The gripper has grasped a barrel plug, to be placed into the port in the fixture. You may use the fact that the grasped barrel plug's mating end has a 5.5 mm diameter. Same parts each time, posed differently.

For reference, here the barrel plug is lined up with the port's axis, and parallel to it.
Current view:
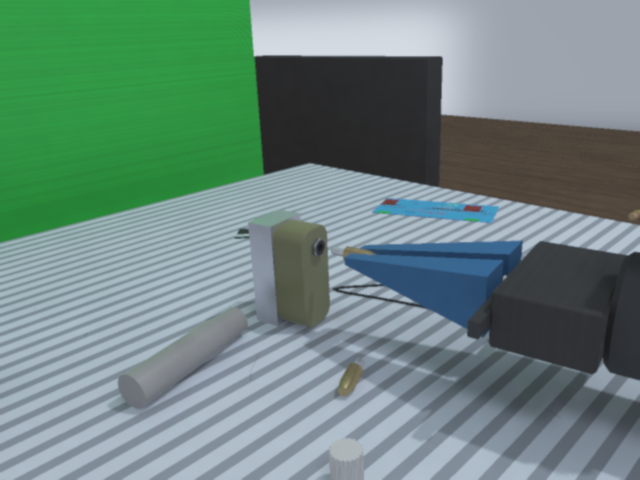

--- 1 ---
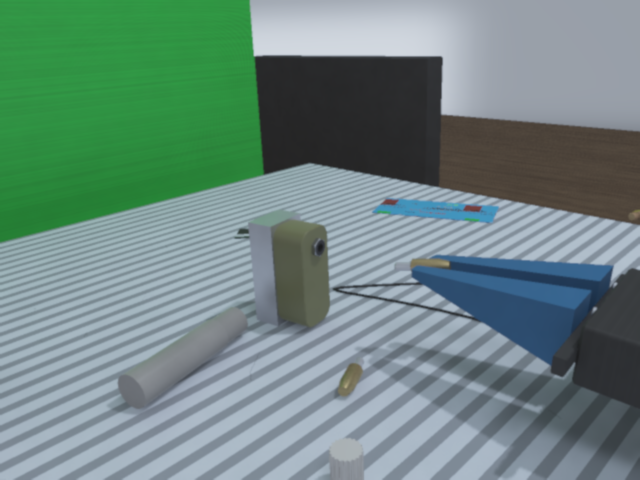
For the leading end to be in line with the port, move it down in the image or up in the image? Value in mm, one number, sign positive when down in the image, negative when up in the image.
-1.6

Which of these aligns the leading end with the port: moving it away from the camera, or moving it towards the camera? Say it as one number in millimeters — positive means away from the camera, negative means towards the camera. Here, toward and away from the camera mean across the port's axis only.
-0.8

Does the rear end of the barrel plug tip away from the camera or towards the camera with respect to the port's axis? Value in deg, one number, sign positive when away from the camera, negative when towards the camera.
+9.5

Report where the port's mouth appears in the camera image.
(320, 247)

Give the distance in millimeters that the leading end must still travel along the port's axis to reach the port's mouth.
56.3 mm

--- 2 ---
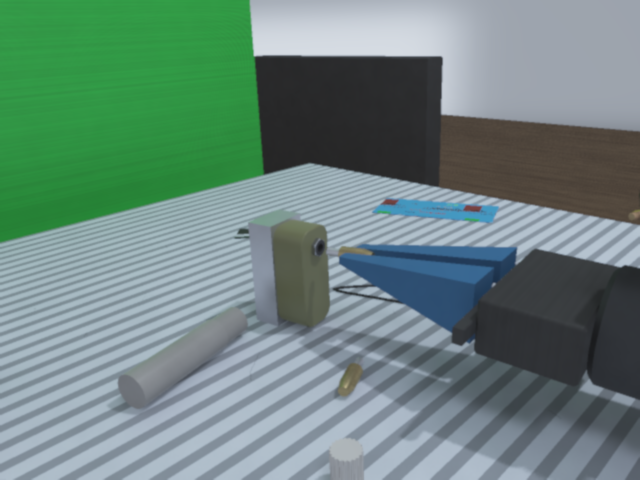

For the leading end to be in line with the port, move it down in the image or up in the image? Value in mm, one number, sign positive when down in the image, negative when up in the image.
-1.3

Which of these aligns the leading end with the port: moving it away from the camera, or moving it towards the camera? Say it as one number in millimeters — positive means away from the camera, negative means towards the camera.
+0.5

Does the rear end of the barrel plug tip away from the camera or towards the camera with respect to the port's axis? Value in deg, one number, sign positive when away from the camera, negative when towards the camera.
+2.1

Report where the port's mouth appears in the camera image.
(320, 247)

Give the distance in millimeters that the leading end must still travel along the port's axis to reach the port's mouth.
6.5 mm

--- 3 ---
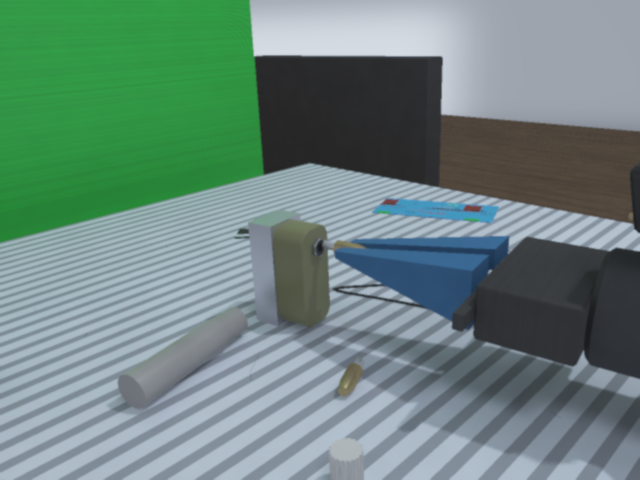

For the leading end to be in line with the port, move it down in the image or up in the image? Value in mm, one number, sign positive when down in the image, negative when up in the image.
+2.8

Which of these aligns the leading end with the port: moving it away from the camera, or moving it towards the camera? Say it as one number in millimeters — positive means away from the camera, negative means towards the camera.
-1.6

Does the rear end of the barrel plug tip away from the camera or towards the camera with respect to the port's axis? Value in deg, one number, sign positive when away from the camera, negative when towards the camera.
-1.1

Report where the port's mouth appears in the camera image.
(320, 247)

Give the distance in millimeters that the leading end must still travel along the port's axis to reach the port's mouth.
1.2 mm

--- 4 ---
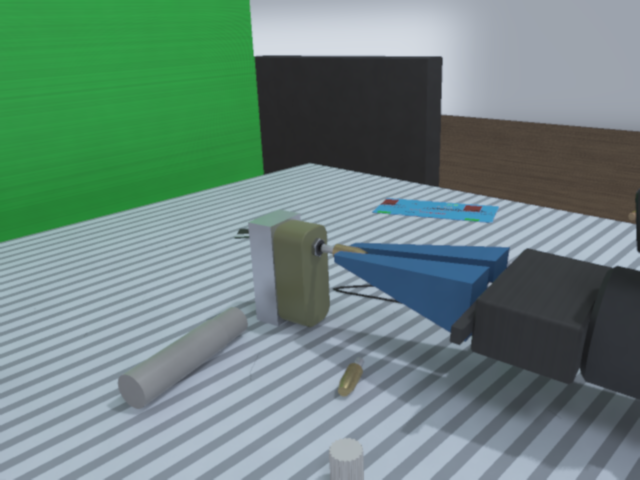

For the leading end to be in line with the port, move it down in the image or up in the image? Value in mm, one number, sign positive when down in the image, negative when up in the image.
+0.2

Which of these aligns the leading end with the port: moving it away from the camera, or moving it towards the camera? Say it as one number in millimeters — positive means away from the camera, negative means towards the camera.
+0.1

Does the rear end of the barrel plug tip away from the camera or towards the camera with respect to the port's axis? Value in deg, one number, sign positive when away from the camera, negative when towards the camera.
+0.1

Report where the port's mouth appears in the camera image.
(320, 247)

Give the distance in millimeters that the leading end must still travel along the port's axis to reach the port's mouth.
2.0 mm

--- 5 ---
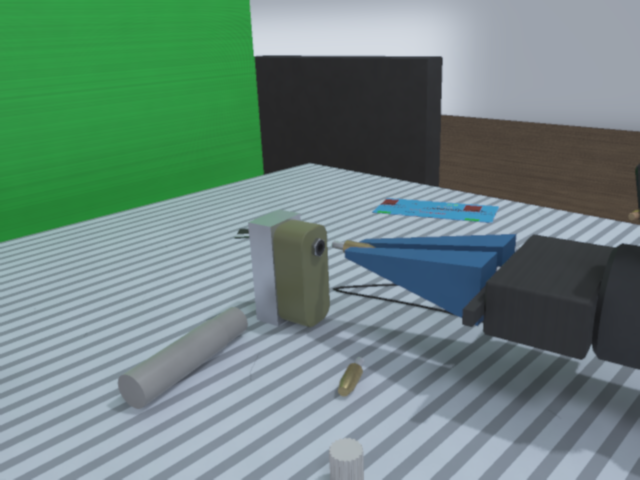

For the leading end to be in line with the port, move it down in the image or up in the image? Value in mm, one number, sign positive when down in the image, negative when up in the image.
+4.1

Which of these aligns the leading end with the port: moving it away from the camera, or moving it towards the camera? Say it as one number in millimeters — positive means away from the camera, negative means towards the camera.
-10.0

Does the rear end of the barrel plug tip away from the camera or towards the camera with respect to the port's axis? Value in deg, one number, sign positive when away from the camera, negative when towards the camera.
0.0

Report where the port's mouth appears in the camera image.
(320, 247)

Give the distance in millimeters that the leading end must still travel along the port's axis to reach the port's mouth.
3.0 mm

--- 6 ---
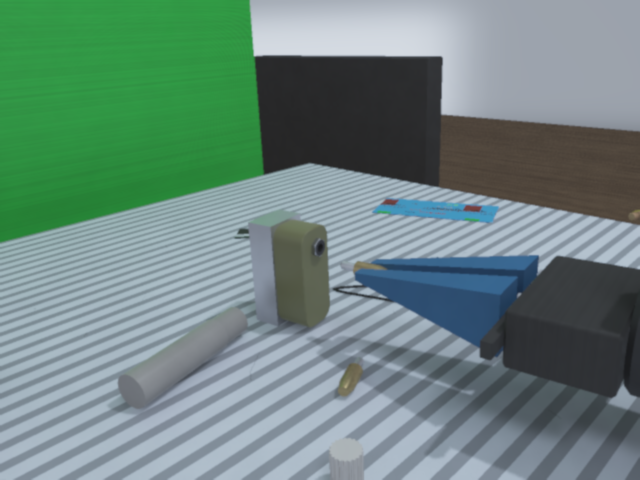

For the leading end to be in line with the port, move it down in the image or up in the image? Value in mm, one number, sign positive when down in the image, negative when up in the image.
-7.8

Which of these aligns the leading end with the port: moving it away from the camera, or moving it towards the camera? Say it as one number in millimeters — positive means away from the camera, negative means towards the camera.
+3.0

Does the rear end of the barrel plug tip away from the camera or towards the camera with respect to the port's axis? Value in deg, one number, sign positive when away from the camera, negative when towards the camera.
+2.4

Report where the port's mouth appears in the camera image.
(320, 247)

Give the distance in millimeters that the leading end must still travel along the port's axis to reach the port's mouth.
21.2 mm

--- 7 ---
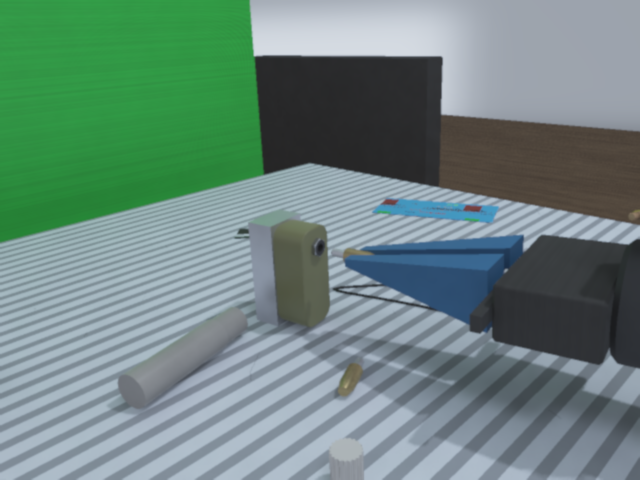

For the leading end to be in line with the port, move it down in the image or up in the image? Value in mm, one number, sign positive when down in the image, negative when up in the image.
-1.0

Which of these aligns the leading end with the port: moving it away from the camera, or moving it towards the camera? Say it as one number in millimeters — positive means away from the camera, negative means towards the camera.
+2.5

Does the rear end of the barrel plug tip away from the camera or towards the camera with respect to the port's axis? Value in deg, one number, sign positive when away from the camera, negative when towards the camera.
0.0

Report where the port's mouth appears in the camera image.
(320, 247)

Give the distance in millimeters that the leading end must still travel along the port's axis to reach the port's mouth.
11.9 mm
